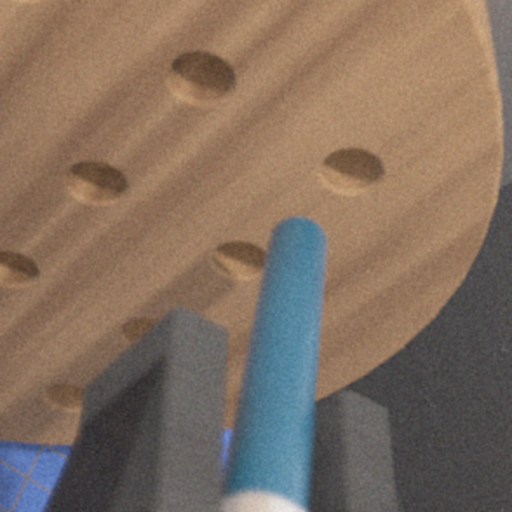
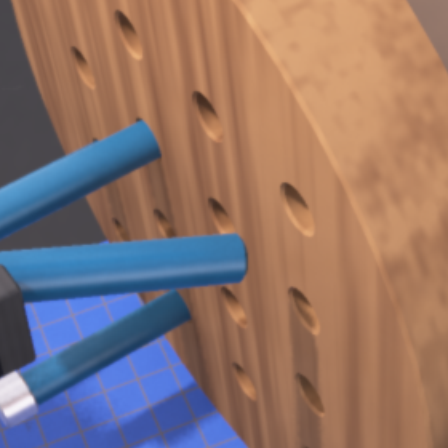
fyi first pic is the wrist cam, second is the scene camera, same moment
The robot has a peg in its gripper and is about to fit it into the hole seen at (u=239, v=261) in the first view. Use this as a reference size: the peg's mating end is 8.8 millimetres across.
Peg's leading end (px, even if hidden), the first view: [298, 240]
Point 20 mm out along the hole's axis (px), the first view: [230, 360]
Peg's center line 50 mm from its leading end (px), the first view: [269, 448]
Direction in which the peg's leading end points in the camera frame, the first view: [0.08, -0.37, 0.92]
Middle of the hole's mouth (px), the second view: [304, 310]
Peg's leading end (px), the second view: [241, 257]
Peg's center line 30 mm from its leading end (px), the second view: [72, 272]
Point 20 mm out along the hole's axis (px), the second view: [215, 362]
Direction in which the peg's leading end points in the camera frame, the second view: [0.91, -0.10, 0.39]
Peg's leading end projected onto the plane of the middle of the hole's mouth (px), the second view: [289, 230]
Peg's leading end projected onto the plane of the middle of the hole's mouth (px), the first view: [300, 191]
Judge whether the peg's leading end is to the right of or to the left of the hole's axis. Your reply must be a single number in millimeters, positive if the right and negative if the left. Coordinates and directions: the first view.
+9.1
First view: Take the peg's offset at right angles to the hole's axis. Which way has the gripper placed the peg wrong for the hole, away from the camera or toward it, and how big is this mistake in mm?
Toward the camera, 18.3 mm.
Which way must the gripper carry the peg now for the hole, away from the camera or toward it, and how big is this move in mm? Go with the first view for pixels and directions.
Away from the camera, 18.3 mm.
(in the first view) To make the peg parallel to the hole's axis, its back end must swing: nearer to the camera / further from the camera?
Further
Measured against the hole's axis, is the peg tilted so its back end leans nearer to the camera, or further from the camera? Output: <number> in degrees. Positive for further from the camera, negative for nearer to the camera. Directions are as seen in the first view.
-22.7
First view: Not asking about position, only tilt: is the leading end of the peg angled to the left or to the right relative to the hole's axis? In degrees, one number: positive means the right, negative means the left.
+3.2
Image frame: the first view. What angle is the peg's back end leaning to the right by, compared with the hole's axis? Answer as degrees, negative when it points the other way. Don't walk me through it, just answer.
-3.2
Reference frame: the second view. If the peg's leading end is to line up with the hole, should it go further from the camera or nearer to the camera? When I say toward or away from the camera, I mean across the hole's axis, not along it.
Further
